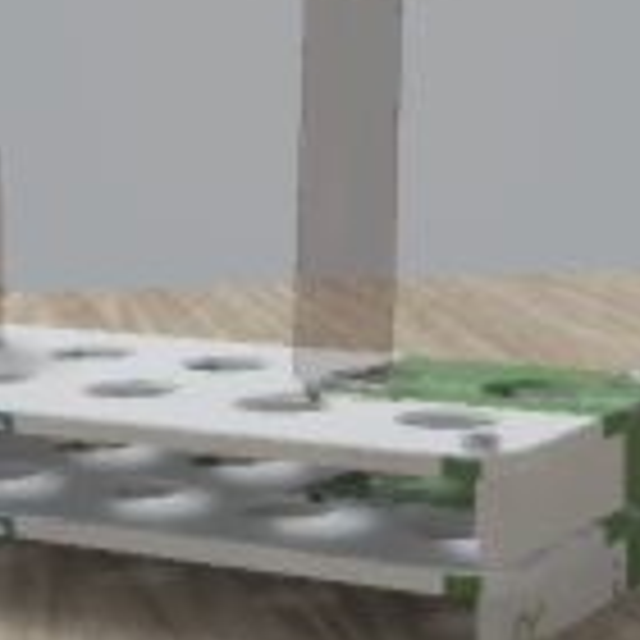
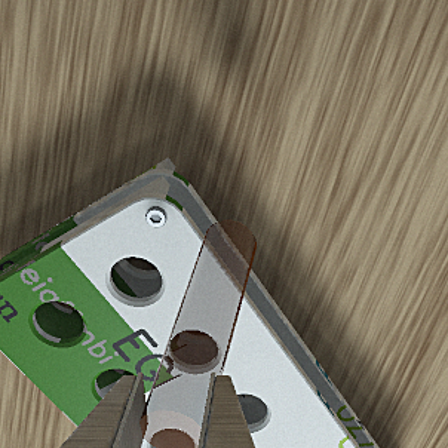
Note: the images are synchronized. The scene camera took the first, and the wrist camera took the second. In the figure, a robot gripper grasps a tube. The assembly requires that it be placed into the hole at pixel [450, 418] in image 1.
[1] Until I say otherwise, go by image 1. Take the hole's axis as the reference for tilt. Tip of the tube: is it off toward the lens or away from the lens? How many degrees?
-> Toward the lens, 11°
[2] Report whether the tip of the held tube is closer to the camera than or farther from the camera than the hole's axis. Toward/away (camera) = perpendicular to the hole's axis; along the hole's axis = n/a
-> Closer
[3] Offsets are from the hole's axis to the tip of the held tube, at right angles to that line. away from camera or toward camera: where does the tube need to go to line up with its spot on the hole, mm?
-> away from camera, 26.7 mm
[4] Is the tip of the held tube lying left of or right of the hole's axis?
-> Left
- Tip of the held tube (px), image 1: [342, 383]
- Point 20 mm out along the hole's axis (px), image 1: [448, 261]
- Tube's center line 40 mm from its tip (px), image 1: [351, 44]
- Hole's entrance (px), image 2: [135, 281]
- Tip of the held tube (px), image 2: [231, 239]
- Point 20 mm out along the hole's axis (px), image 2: [120, 327]
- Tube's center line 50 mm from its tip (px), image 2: [179, 408]
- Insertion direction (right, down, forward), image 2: [0.00, -0.59, 0.81]
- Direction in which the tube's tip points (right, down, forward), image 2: [0.13, -0.70, 0.70]
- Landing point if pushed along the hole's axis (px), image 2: [234, 221]
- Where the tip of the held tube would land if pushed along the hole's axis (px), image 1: [343, 461]
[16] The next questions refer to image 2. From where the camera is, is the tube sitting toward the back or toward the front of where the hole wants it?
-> front
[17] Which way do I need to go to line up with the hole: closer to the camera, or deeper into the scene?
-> Deeper into the scene.
